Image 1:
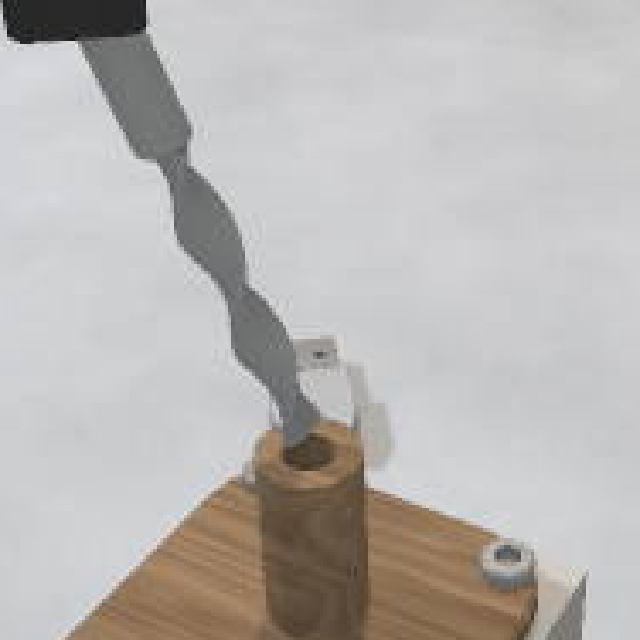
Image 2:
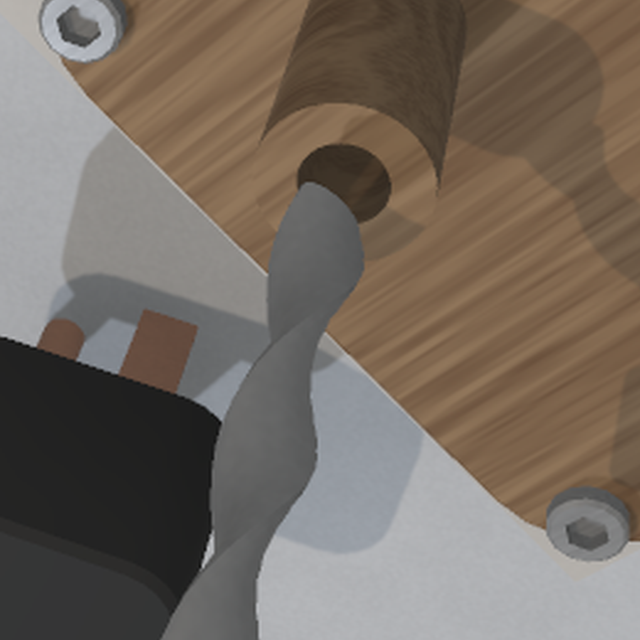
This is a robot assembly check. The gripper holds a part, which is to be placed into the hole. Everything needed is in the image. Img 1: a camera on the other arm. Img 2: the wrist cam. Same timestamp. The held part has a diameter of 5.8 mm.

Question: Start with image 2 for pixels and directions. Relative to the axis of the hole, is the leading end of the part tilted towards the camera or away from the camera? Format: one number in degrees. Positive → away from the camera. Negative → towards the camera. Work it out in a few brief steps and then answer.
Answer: If it were straight, the part would be seen about 33° from end-on
It's seen about 50° from end-on
Its back end leans 50 - 33 = 17° away from the camera, so its leading end points towards the camera
So: -17
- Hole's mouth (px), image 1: (308, 451)
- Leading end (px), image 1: (302, 430)
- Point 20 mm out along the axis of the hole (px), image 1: (299, 298)
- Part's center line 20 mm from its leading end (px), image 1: (233, 285)
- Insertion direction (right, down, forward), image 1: [-0.02, 0.85, 0.52]
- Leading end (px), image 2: (330, 211)
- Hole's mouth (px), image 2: (343, 184)
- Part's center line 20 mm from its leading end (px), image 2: (261, 473)
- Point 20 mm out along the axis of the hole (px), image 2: (294, 367)
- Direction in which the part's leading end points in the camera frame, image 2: [0.29, -0.72, 0.64]
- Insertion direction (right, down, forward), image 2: [0.26, -0.49, 0.83]
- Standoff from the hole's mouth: 2.8 mm
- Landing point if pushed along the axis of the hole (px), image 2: (336, 189)
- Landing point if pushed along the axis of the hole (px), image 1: (304, 450)
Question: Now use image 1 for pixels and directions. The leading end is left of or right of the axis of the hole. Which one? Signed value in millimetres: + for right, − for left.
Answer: -0.5
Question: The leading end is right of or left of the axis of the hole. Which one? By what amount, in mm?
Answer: 0.5 mm left
